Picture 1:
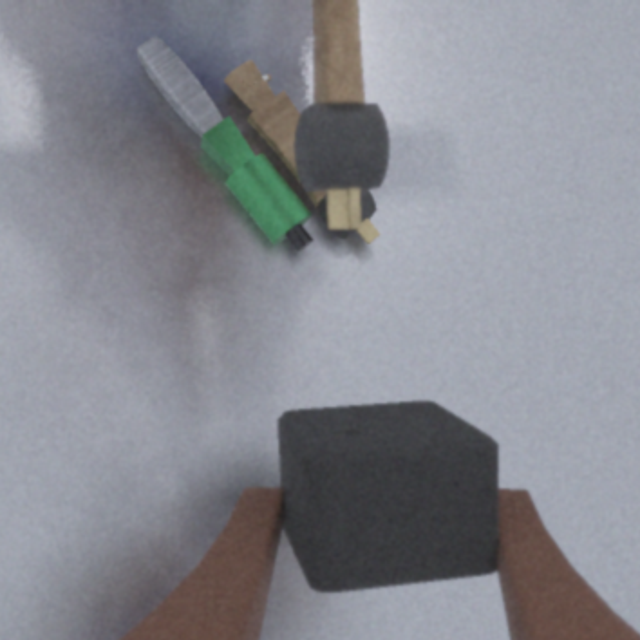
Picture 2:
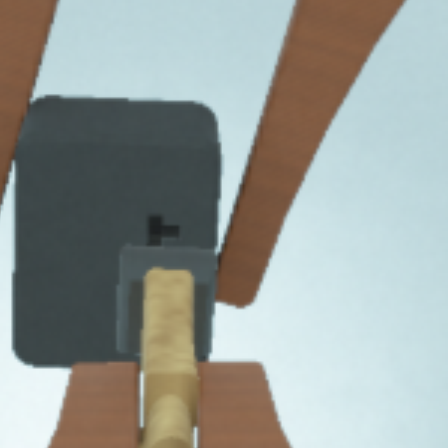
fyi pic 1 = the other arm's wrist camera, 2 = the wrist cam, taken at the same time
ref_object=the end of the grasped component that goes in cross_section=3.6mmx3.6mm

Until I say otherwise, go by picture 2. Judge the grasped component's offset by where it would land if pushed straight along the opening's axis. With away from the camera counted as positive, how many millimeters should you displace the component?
5 mm
